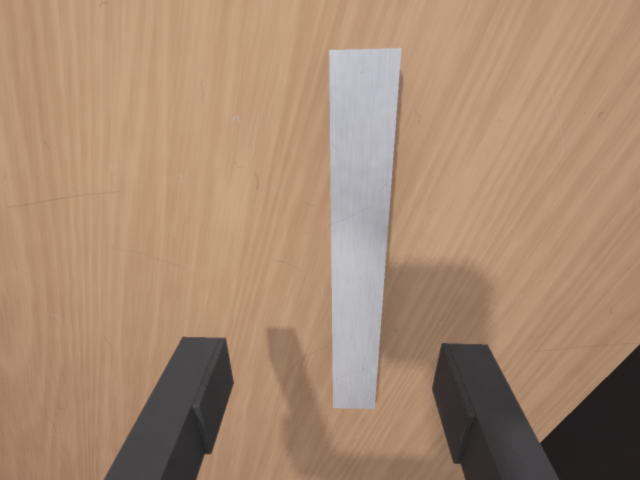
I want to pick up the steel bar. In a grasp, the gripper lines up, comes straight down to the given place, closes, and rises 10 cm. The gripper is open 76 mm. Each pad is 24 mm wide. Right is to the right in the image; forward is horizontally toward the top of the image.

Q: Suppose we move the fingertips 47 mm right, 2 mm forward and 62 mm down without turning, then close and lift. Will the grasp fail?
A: Yes
